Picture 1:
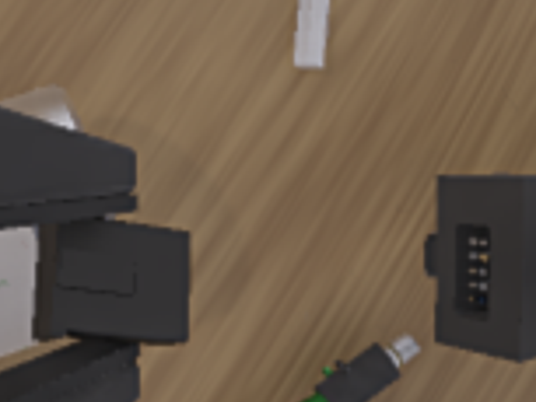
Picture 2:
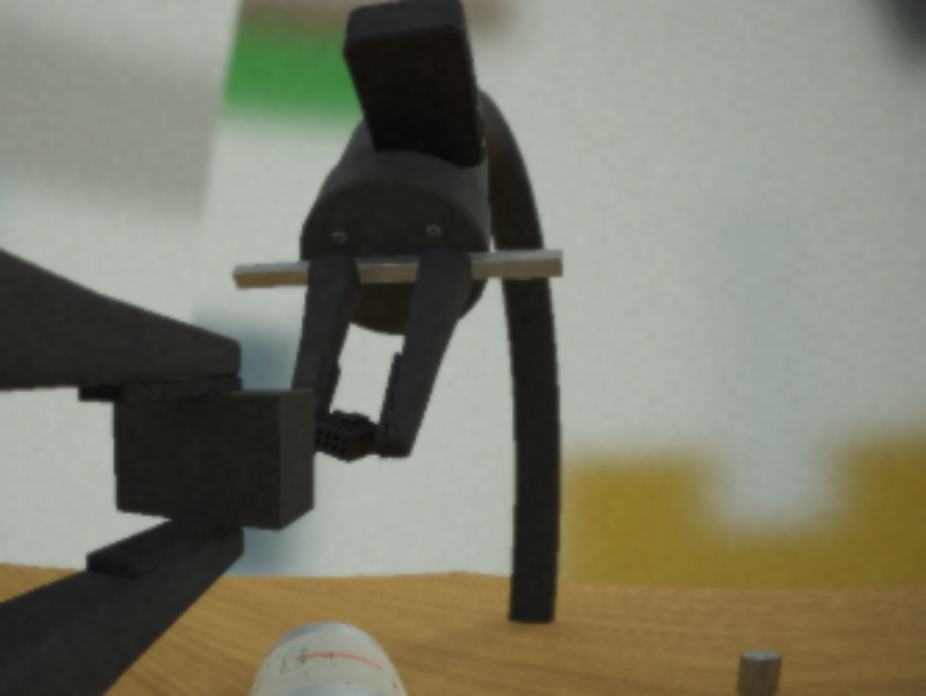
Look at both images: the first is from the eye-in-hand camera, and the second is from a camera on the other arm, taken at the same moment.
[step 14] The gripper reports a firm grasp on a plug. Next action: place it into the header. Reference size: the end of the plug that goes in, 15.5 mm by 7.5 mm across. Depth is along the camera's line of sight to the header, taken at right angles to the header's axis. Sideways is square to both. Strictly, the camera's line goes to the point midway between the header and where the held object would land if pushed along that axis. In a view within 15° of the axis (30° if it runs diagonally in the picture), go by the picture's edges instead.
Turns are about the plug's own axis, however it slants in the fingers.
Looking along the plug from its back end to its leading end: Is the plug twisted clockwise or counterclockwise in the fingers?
counterclockwise
